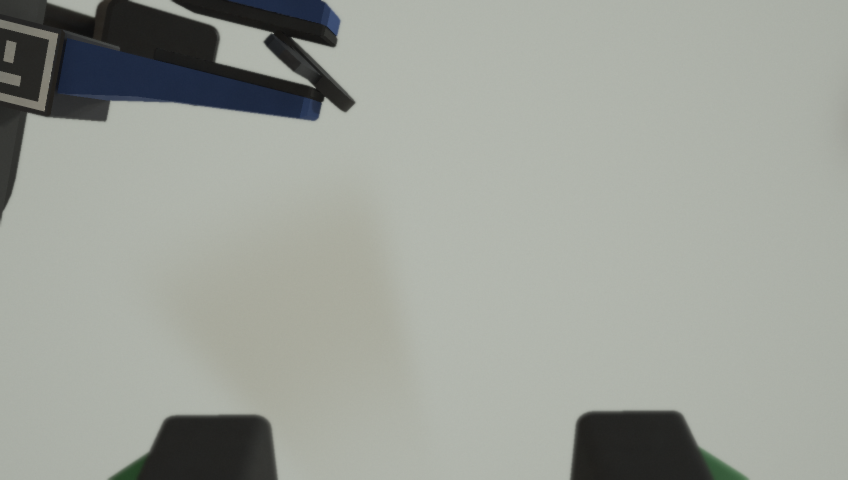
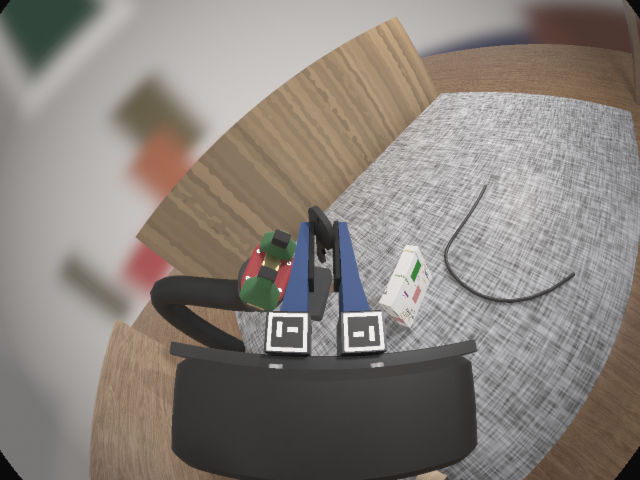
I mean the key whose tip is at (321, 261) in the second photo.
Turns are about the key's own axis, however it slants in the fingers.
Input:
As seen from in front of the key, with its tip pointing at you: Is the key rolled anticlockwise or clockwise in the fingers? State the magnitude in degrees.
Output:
30.9° clockwise
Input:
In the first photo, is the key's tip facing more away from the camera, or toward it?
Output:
Toward
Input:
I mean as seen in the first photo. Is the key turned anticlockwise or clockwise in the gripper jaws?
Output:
Clockwise
